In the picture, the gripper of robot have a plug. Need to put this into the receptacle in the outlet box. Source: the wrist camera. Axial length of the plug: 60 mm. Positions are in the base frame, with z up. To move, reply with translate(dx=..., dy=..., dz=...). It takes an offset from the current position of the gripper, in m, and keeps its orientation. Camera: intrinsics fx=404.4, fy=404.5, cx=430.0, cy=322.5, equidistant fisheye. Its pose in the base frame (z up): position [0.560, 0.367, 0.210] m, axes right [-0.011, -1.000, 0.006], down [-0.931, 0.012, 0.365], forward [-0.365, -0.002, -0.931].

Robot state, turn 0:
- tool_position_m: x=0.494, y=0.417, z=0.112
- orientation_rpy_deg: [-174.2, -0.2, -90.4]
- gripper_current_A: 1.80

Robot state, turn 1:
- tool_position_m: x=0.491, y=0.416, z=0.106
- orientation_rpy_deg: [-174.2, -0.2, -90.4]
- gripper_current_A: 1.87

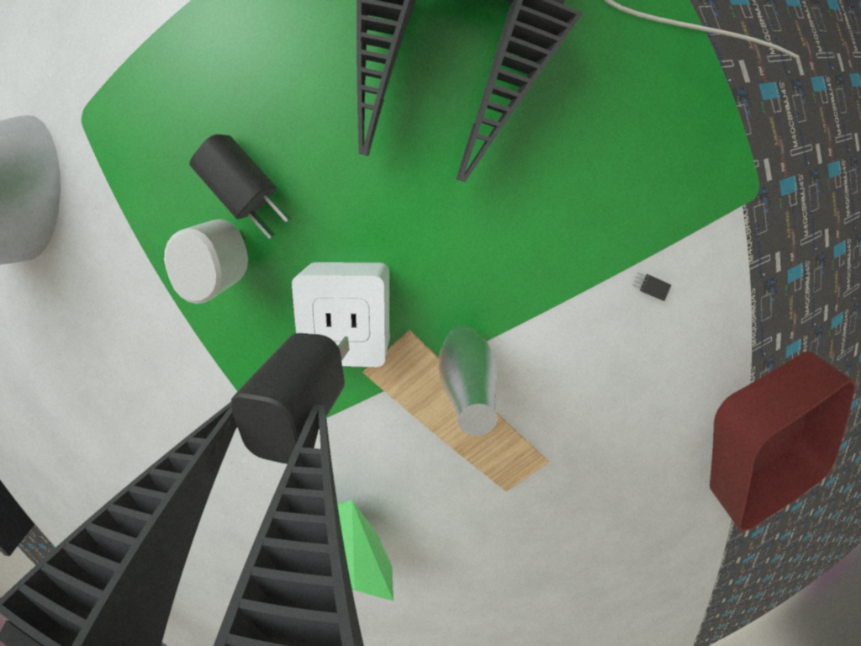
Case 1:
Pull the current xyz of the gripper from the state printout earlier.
x=0.491, y=0.416, z=0.106
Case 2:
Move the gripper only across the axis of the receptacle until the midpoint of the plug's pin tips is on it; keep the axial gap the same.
translate(dx=-0.002, dy=0.003, dz=0.000)
